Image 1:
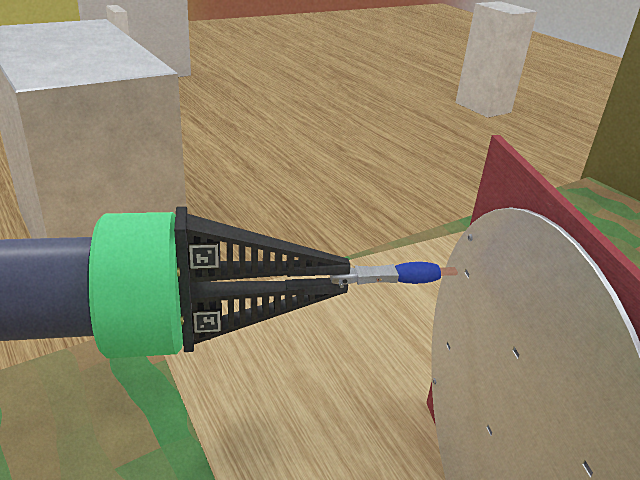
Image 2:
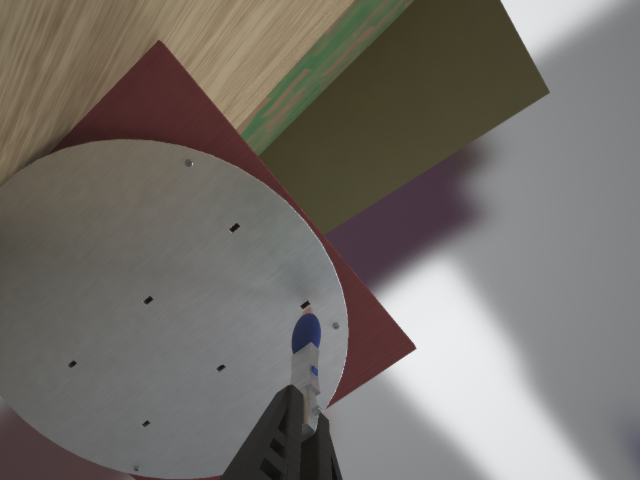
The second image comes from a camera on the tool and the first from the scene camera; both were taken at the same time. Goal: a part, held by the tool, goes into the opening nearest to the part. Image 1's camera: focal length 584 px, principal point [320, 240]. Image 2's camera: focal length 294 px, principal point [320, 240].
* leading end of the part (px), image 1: [456, 271]
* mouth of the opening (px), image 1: [466, 273]
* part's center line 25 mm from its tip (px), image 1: [417, 272]
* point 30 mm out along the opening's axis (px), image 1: [420, 275]
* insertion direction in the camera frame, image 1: [0.98, -0.03, 0.17]
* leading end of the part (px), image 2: [307, 310]
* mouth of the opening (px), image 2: [305, 305]
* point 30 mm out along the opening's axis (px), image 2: [302, 334]
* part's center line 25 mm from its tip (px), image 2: [306, 335]
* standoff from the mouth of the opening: 6.6 mm
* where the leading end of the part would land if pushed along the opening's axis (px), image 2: [308, 304]
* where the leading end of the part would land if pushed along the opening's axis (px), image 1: [466, 270]
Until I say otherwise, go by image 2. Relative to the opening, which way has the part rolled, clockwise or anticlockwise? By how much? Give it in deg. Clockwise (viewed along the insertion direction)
Hard to tell from this view: probably between 14° clockwise and 14° anticlockwise. A closer look or another angle would help.
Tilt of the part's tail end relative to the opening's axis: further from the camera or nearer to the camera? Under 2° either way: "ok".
ok
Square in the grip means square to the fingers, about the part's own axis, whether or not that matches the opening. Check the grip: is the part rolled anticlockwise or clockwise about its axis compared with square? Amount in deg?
Can't tell exactly from this view: probably between 3° clockwise and 25° anticlockwise. I'd look again from closer, or from another side.
